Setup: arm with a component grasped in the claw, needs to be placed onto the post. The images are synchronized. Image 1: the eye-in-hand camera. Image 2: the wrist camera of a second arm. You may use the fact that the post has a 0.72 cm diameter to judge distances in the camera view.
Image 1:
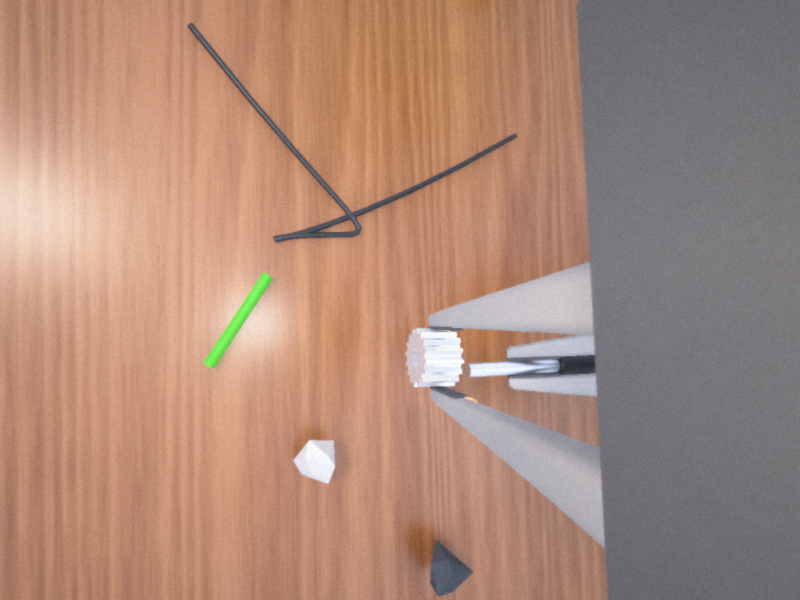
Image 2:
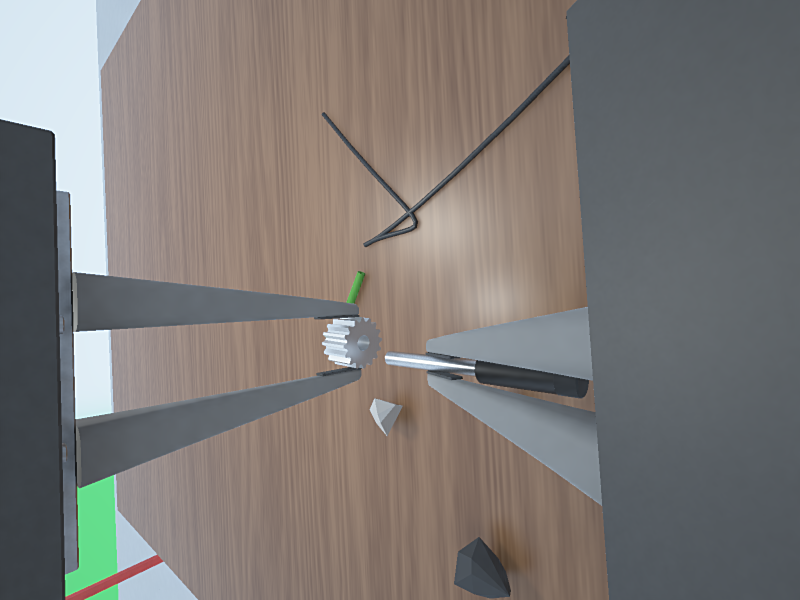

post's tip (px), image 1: (467, 370)
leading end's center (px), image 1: (450, 357)
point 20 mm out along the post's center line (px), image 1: (430, 372)
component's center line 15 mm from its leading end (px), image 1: (420, 357)
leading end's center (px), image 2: (363, 343)
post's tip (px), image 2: (390, 357)
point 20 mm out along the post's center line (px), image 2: (363, 354)
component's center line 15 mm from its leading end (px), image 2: (345, 340)
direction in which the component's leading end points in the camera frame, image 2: [0.73, 0.01, -0.68]
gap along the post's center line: 13 mm
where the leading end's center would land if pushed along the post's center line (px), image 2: (380, 344)
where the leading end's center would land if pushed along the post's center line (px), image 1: (473, 356)
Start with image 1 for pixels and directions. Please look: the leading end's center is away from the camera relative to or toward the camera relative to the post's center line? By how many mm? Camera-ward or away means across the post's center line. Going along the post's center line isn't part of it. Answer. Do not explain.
toward, 8 mm
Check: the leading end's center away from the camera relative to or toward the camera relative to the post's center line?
toward
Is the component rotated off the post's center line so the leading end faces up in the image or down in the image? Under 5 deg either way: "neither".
neither
